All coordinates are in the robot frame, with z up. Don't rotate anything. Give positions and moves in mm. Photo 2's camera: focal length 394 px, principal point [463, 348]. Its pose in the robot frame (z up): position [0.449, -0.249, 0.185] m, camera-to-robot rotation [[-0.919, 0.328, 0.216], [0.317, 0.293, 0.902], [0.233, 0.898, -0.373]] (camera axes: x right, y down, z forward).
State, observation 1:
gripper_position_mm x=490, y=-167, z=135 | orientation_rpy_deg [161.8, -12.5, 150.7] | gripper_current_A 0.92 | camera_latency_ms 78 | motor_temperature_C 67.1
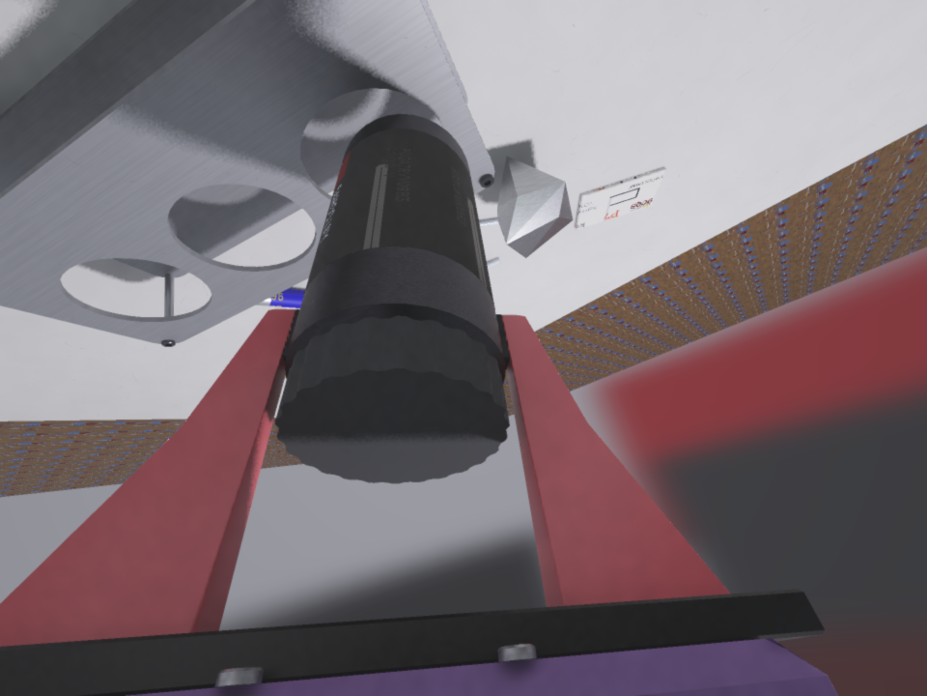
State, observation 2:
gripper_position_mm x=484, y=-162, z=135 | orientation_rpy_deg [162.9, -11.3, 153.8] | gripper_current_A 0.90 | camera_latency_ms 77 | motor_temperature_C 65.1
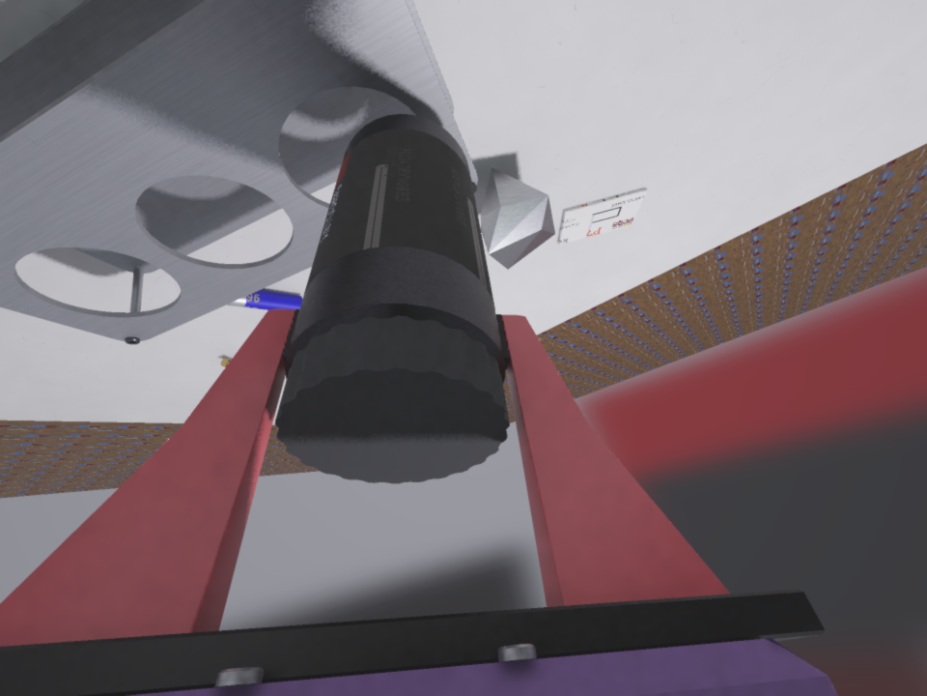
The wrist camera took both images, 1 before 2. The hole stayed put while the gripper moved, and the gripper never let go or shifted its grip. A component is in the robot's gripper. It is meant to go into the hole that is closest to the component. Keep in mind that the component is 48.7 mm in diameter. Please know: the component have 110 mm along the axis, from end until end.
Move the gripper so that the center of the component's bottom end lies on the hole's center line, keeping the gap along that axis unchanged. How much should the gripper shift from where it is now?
x=16, y=-7, z=0
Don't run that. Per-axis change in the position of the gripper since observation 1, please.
x=-6, y=5, z=0
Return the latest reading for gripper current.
0.90 A
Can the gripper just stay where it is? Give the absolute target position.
x=484, y=-162, z=135
